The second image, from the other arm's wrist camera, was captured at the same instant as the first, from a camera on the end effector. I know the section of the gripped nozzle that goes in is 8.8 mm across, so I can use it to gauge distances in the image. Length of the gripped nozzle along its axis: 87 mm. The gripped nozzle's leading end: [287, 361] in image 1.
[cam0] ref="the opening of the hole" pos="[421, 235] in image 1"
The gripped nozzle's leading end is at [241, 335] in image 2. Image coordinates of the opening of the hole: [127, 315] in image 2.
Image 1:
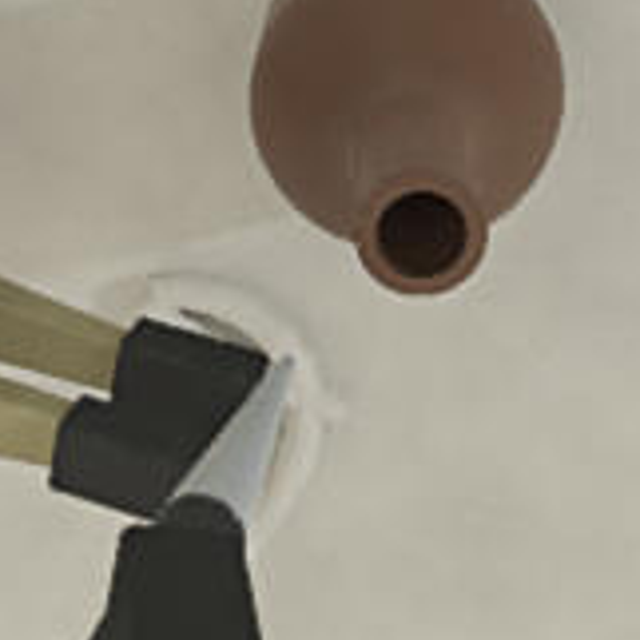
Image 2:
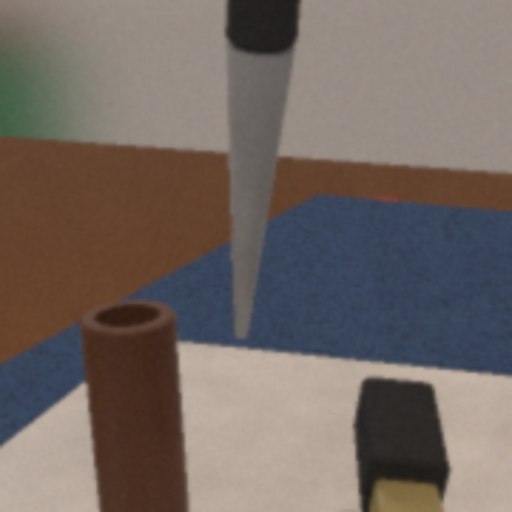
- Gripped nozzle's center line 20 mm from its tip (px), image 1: [250, 436]
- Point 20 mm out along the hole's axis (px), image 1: [427, 287]
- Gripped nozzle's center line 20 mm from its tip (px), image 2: [249, 205]
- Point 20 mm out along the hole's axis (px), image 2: [116, 187]
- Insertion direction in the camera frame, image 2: [0.03, 0.94, 0.34]
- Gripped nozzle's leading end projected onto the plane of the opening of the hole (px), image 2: [241, 337]
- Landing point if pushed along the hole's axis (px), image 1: [287, 360]

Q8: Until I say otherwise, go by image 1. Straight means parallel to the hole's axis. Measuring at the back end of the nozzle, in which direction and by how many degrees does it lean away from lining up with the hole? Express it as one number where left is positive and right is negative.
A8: +9.4°

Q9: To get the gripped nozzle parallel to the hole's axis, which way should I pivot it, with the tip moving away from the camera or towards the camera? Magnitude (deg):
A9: 4.3° away

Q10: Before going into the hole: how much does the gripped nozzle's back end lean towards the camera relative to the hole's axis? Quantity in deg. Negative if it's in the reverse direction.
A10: -4.3

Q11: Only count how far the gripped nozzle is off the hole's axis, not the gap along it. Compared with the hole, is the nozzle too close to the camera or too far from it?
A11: Too far

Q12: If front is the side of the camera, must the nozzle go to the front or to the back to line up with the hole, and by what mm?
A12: To the front, 15 mm.
